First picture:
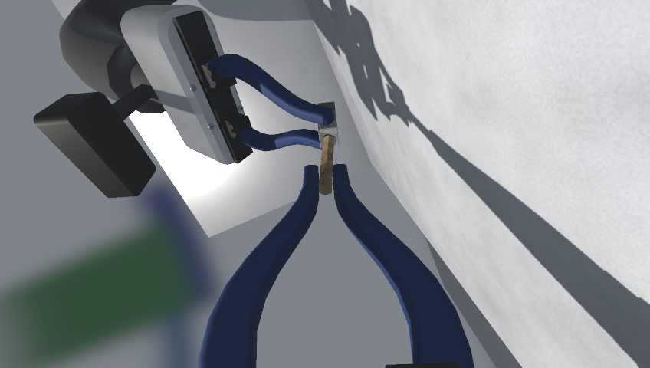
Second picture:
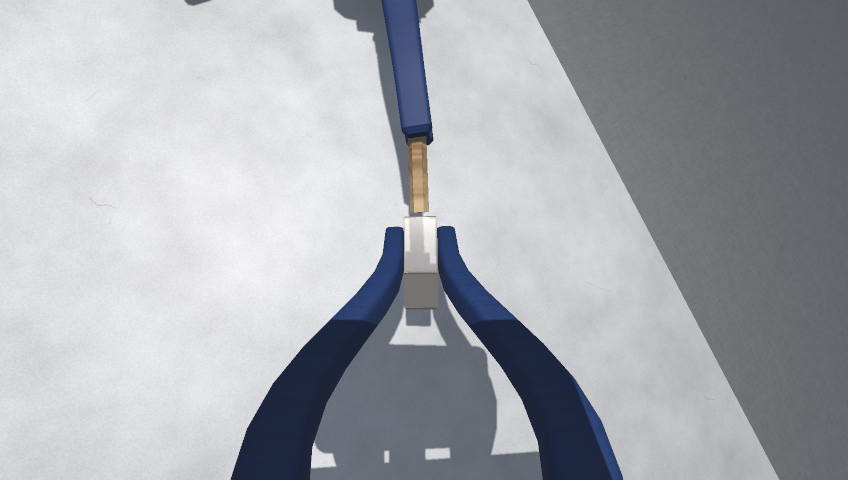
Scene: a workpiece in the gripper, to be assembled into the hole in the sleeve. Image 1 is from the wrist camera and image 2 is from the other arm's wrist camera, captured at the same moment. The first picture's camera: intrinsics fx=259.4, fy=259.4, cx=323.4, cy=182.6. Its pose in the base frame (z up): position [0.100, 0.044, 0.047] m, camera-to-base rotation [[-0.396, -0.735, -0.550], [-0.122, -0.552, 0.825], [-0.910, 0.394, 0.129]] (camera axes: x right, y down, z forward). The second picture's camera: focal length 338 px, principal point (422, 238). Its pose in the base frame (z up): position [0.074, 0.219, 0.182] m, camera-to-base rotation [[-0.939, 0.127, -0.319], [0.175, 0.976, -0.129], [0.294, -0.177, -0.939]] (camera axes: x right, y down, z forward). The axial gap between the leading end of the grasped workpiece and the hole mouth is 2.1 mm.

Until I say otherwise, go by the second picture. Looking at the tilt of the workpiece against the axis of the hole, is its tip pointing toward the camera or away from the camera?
away

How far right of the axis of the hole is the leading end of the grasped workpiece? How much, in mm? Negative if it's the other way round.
-0.2
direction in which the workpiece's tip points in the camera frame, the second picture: [0.04, 1.00, 0.06]
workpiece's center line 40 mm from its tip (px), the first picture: (325, 184)
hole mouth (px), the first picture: (328, 138)
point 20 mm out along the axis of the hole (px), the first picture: (330, 158)
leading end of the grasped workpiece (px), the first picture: (328, 140)
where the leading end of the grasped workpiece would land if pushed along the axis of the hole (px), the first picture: (328, 138)
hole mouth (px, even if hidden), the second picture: (420, 217)

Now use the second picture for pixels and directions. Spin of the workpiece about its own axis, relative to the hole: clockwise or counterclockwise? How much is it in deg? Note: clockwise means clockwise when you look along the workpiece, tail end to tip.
clockwise, 6°

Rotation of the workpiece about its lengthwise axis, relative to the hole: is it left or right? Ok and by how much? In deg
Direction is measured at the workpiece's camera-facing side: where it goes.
left, 6°
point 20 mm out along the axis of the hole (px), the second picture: (419, 168)
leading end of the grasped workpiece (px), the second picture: (419, 212)
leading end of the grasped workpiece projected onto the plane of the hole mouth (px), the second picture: (419, 217)
